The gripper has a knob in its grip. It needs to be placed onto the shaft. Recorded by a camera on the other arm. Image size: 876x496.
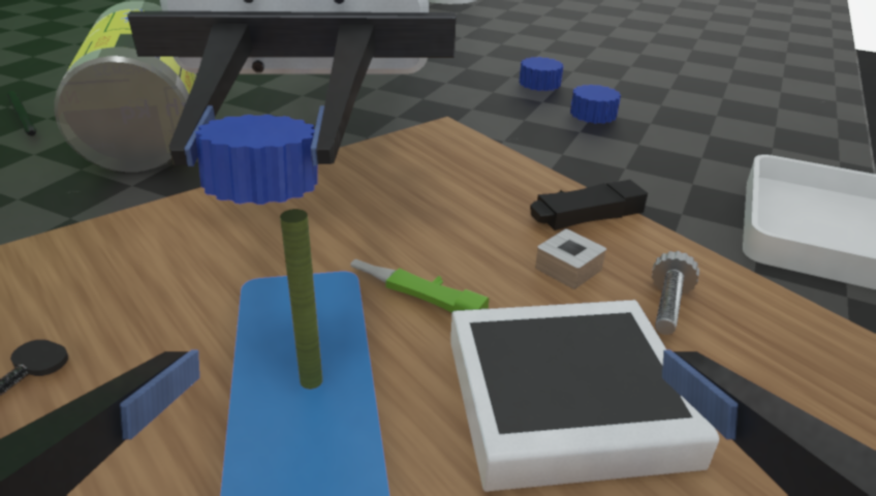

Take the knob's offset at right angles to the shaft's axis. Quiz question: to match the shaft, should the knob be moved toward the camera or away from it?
Toward it

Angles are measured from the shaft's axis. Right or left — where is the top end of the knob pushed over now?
It is pushed over to the right.

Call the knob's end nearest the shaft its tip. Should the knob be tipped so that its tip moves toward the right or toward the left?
Its tip should move toward the right.

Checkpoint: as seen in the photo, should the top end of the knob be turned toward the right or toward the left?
left

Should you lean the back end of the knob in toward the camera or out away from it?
toward

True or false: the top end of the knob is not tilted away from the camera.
False

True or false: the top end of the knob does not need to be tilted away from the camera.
True

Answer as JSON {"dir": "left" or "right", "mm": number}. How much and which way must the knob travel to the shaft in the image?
{"dir": "right", "mm": 8}
